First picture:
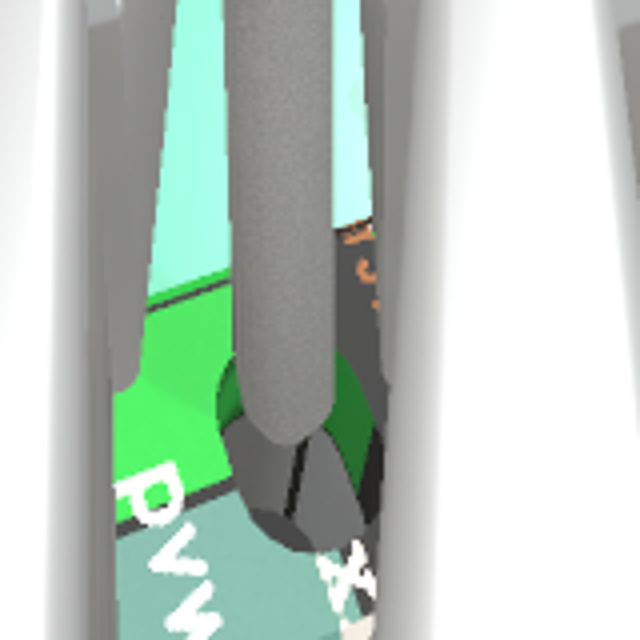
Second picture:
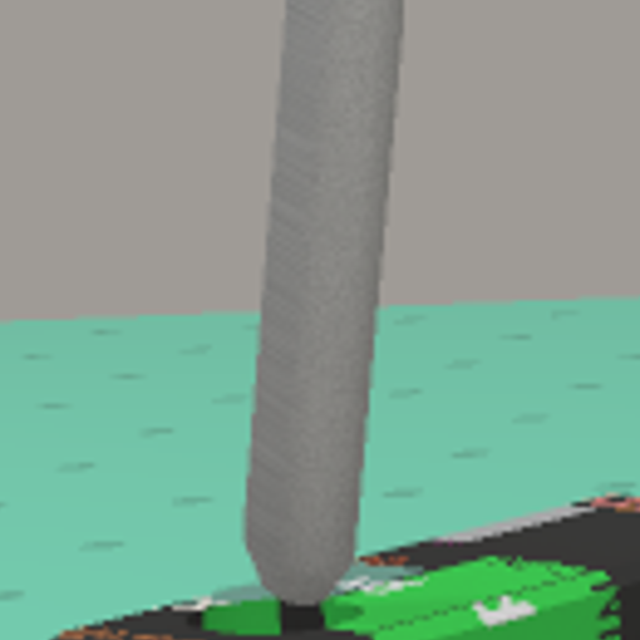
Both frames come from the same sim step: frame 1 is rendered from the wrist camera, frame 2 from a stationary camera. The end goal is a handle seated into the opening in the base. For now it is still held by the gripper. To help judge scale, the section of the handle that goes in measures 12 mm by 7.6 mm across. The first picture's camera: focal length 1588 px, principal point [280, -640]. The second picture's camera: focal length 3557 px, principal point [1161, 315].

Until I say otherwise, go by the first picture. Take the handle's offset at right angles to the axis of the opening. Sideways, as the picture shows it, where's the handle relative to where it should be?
Too far left

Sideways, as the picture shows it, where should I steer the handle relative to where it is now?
Further right

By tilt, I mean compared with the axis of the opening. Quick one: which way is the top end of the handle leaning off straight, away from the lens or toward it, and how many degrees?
Away from the lens, 12°

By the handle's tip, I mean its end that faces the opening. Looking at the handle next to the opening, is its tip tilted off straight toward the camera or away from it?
Its tip is tilted off toward the camera.

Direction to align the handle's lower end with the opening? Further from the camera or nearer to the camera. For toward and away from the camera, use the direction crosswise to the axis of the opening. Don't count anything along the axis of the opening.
nearer

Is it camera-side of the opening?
No.

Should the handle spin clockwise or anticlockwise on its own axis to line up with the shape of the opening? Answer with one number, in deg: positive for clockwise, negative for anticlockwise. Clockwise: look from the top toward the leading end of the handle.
-11

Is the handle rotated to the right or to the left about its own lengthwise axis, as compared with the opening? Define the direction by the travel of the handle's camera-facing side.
left
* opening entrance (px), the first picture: [300, 435]
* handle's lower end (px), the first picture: [283, 403]
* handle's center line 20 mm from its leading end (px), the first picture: [280, 219]
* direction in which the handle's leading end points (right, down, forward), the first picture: [0.01, 0.95, 0.33]
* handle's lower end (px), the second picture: [294, 589]
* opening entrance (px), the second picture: [274, 615]
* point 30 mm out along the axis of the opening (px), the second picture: [243, 281]
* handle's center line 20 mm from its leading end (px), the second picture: [313, 376]
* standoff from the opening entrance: 0.2 cm
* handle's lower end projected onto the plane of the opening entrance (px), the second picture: [297, 615]
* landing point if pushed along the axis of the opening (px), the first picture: [280, 417]

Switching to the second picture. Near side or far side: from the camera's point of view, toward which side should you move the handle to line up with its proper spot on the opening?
Far side

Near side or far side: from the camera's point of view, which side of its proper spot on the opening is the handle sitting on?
Near side
